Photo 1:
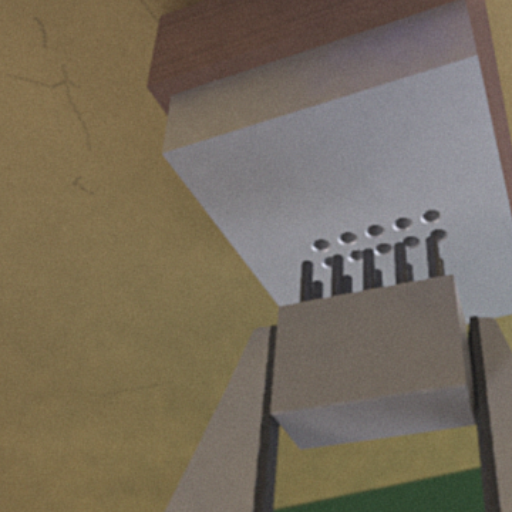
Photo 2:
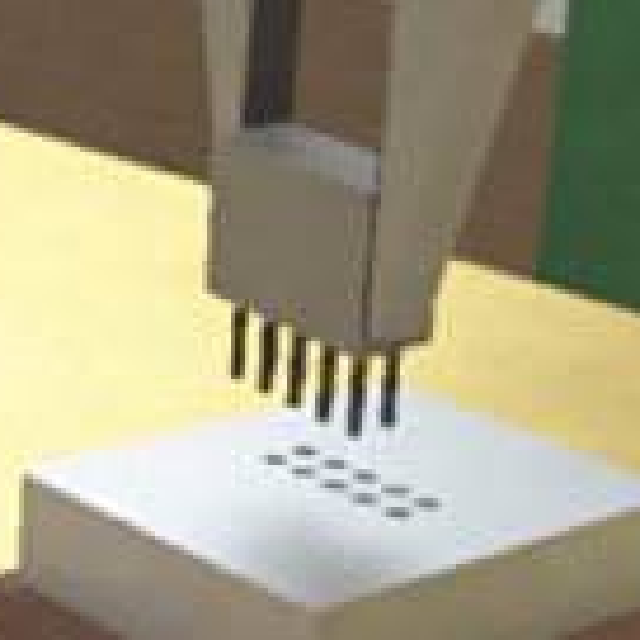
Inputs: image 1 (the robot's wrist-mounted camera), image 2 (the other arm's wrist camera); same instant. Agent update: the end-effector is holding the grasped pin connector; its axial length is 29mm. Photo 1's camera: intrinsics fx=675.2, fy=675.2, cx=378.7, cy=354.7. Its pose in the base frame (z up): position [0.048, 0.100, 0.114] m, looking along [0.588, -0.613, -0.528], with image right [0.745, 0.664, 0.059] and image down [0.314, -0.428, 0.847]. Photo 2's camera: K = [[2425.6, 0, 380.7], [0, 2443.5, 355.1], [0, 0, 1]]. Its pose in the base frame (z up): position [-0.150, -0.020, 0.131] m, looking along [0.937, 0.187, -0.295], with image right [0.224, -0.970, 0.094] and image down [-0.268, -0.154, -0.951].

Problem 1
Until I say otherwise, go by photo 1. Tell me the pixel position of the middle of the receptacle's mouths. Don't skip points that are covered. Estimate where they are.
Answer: (379, 240)
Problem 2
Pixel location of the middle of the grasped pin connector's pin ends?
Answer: (372, 262)
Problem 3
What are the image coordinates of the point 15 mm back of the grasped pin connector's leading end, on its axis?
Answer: (374, 338)
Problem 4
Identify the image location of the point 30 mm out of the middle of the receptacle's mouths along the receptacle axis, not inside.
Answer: (390, 387)
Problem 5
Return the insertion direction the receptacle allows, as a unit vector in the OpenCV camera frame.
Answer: [-0.06, -0.85, 0.53]
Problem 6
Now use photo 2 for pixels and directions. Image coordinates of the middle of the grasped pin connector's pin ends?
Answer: (310, 401)
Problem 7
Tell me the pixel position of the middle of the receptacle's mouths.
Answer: (350, 481)
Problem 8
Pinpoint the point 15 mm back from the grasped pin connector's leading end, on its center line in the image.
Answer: (319, 275)
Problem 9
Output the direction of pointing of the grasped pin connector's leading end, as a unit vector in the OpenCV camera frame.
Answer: [-0.07, 0.94, 0.35]
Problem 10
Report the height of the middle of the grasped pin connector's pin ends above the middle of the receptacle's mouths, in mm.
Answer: 11.0
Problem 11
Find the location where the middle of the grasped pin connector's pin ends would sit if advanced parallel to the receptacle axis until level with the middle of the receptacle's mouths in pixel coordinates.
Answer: (302, 491)
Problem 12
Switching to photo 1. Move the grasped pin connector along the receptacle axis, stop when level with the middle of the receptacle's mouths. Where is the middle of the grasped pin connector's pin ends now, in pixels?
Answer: (369, 212)
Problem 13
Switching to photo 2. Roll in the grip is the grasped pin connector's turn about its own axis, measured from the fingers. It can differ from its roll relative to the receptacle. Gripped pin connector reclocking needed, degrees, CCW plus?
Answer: -11°
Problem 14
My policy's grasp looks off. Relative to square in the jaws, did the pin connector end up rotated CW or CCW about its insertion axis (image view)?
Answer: CCW
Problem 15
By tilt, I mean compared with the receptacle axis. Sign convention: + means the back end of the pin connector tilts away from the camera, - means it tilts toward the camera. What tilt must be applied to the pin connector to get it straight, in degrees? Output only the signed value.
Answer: +3
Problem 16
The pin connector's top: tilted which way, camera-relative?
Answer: Toward the camera.
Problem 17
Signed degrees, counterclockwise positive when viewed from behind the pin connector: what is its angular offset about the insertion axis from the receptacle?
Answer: -3
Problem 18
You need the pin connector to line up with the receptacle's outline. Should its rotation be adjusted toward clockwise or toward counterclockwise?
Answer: It should be adjusted toward counterclockwise.
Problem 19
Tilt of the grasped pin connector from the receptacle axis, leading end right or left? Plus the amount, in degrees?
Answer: 1° right
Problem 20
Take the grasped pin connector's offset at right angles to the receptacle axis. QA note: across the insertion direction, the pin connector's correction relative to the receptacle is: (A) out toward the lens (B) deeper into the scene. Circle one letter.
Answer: B
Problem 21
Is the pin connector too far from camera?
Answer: No
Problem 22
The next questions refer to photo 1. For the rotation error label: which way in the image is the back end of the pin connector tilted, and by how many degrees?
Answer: Left, 2°
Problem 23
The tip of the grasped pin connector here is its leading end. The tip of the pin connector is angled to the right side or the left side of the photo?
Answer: It is angled to the right side.
